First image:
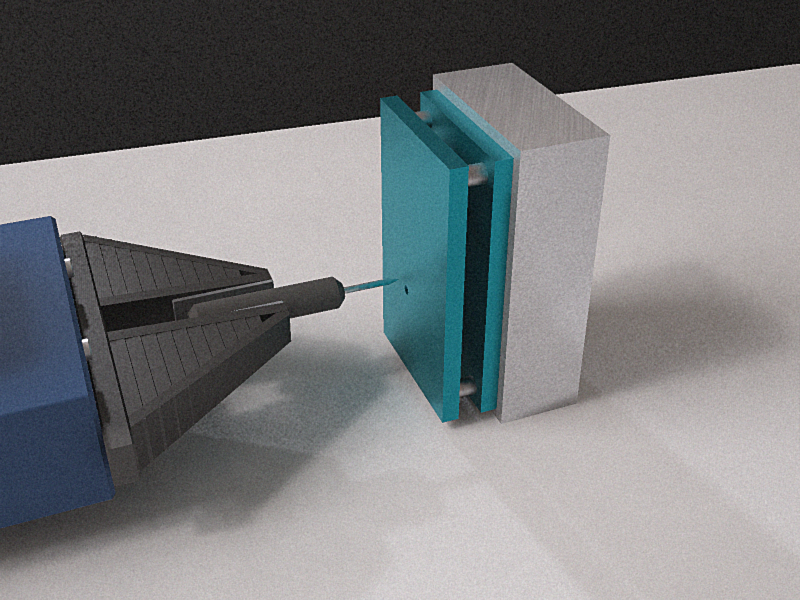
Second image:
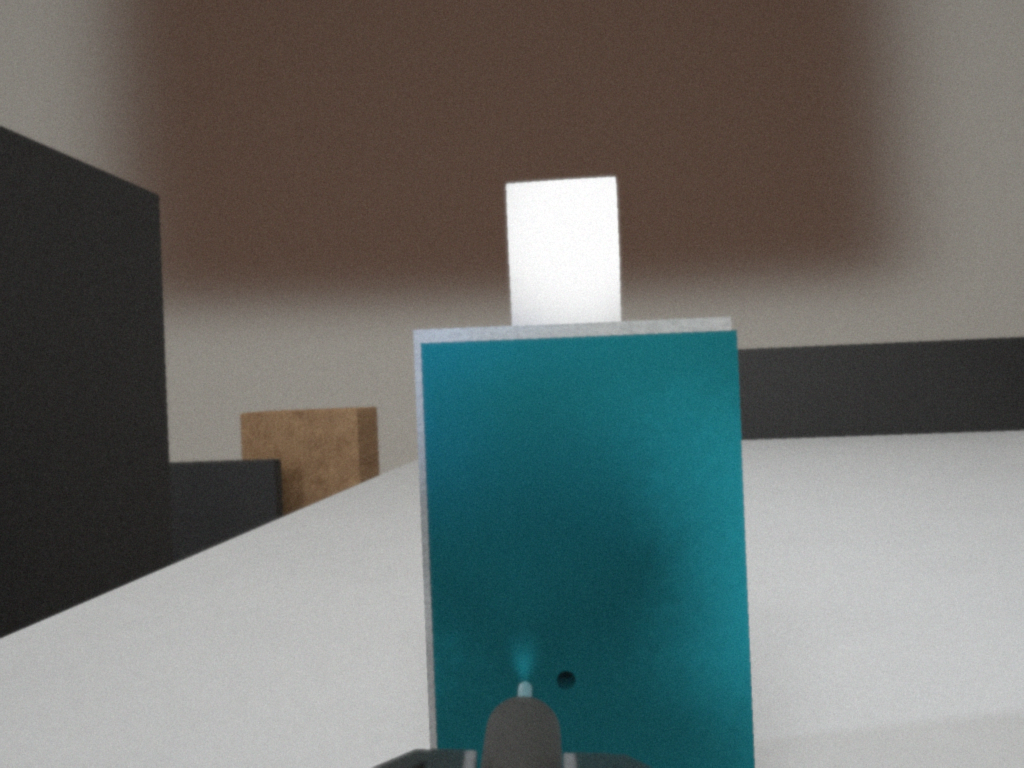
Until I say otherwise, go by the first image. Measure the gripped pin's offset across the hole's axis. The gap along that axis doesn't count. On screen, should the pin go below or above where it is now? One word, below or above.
below
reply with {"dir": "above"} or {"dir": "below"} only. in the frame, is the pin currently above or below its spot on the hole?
{"dir": "above"}
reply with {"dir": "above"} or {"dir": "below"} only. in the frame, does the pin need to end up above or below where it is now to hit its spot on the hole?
{"dir": "below"}
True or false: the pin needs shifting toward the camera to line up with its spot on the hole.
True
